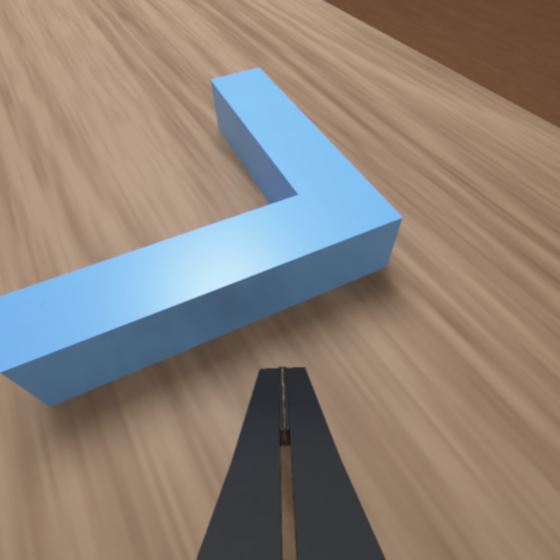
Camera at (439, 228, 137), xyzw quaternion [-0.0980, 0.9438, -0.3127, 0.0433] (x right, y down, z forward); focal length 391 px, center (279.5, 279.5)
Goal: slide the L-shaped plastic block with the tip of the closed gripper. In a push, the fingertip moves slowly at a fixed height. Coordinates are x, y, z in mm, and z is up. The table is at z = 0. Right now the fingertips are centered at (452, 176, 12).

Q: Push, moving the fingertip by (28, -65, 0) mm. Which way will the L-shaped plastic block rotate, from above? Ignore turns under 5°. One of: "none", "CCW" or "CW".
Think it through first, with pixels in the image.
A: The push goes from (282, 373) to (251, 225).
In the image, it goes mostly up.
The center of mass is at (247, 213). Projected to the push's height, it's at (248, 217).
The push's line passes through the center of mass.
Pushing up, through the center of mass, slides it with almost no turn.
Answer: none
